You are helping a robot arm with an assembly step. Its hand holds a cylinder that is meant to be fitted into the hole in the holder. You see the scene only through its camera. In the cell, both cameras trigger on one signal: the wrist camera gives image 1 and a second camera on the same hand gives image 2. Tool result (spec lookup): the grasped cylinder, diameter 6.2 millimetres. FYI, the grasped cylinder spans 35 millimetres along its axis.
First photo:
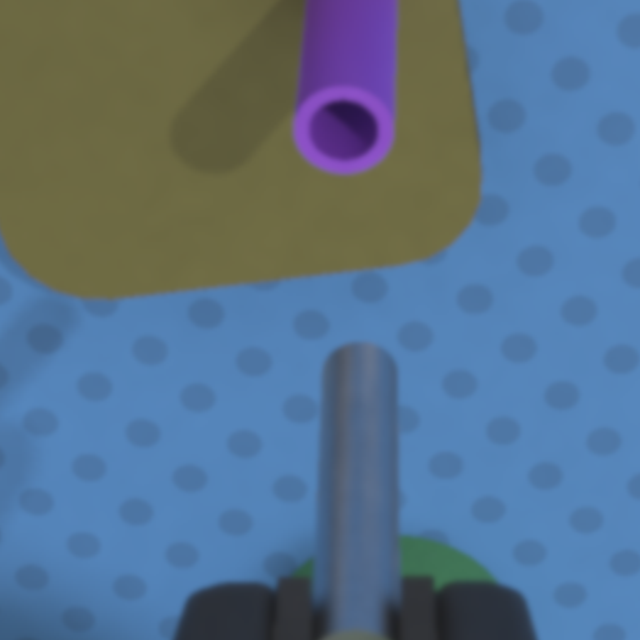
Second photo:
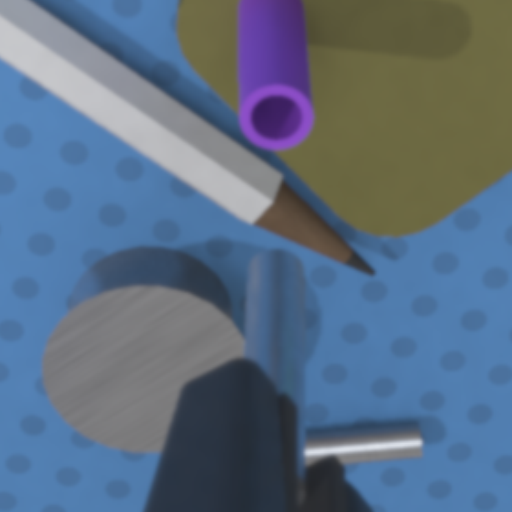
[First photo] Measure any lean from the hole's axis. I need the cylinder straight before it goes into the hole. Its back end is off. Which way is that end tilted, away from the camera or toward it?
Toward the camera.
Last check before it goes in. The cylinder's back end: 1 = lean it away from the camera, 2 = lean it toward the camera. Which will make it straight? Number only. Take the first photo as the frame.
1
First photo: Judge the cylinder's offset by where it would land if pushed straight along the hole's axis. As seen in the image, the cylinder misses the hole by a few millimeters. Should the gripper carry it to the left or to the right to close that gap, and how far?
To the left, 2.5 mm
